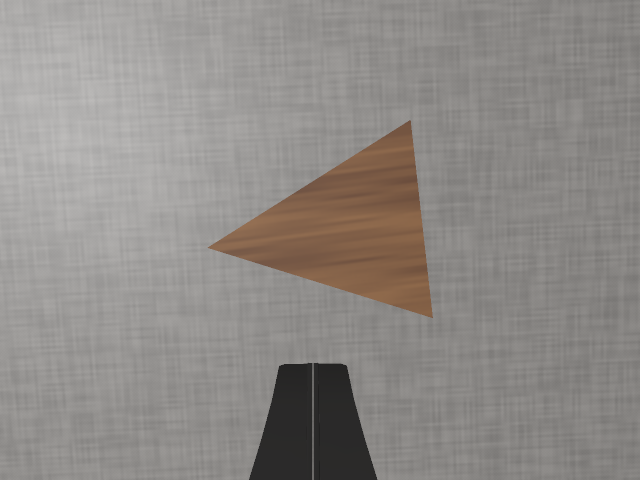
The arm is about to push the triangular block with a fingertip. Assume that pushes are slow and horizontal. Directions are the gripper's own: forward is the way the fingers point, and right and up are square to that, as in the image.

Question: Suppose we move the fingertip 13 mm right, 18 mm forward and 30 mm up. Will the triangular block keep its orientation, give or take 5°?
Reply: No

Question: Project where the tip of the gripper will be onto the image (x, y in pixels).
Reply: (369, 217)

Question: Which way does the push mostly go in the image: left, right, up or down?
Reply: up

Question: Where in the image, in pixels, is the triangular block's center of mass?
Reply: (345, 226)
